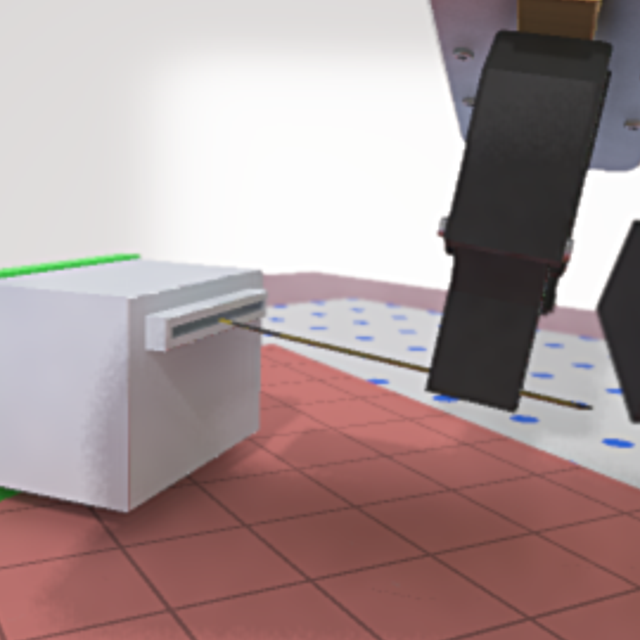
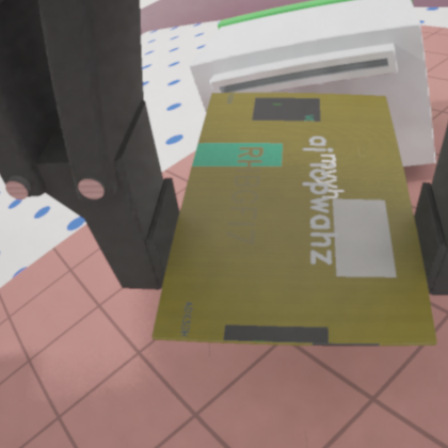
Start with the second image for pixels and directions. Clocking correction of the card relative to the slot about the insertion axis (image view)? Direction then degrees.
CCW 14 deg
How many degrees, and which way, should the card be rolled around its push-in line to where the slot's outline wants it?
14° counterclockwise.
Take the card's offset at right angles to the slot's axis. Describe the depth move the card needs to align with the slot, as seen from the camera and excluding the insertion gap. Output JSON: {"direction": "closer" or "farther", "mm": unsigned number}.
{"direction": "closer", "mm": 2.3}
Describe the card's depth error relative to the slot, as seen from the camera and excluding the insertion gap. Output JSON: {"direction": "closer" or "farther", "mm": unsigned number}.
{"direction": "farther", "mm": 2.3}
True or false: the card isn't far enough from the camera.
False
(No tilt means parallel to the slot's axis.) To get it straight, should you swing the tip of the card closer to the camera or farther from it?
farther
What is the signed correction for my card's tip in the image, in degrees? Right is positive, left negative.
7°
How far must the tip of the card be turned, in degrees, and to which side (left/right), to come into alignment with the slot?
7 degrees, right
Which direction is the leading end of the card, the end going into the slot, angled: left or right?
left
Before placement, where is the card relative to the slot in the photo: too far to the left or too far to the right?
It's too far to the right.
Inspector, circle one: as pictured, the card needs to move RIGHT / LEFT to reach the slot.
Left
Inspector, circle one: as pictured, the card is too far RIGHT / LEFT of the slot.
Right
